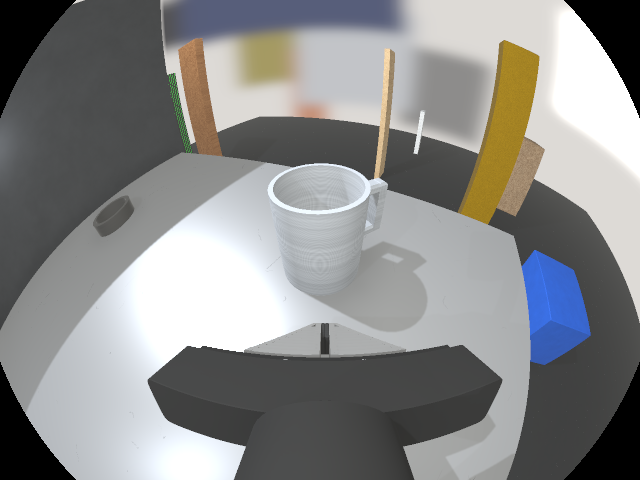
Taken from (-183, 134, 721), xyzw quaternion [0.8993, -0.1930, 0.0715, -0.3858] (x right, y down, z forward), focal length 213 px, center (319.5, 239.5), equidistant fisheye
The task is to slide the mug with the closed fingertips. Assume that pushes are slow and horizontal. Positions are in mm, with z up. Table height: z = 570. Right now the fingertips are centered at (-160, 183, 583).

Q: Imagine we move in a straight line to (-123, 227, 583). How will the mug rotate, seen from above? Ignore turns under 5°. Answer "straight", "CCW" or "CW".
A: CCW

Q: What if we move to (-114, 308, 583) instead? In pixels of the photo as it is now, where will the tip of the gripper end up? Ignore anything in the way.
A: (316, 212)
